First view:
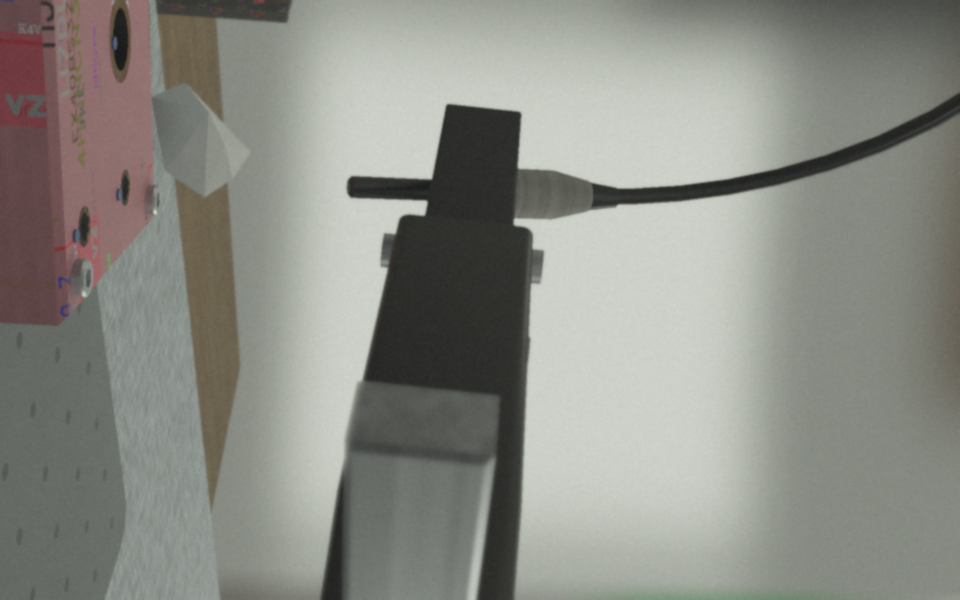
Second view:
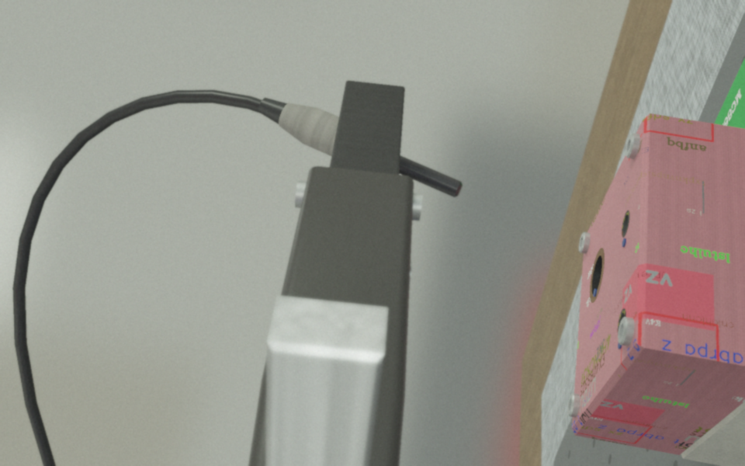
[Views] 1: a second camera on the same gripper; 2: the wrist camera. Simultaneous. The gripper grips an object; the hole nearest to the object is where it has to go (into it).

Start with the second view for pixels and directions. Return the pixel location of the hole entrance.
[625, 223]

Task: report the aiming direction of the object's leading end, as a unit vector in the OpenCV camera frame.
[0.90, 0.40, -0.16]

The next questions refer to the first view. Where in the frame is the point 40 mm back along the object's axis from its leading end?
[560, 195]

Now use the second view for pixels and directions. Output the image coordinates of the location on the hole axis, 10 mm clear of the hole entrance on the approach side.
[580, 216]

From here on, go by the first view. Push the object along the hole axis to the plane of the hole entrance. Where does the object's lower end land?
[128, 173]

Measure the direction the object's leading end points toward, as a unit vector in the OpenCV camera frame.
[-0.94, 0.00, -0.33]

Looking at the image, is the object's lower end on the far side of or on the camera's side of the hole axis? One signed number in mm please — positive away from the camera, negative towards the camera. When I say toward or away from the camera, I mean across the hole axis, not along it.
+2

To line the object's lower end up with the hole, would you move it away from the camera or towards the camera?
towards

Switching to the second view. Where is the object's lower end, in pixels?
[460, 190]

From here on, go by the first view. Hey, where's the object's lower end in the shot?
[347, 186]

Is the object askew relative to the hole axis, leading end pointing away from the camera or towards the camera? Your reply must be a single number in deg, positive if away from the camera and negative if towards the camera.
-15

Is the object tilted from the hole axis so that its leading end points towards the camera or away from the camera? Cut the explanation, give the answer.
towards

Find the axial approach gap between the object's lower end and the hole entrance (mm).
37 mm

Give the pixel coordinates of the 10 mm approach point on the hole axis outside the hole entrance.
[185, 191]

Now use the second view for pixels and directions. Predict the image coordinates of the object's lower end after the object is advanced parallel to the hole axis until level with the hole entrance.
[623, 218]

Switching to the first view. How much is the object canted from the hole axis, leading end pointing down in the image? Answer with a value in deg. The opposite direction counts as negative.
+1

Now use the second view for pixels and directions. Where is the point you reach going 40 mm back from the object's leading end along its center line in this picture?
[304, 123]

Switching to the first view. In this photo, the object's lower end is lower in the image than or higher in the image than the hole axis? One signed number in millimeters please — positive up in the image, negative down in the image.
+2

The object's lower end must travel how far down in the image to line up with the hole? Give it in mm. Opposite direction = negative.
+2

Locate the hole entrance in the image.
[125, 187]

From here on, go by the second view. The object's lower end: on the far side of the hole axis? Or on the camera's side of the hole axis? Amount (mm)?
far side, 3 mm
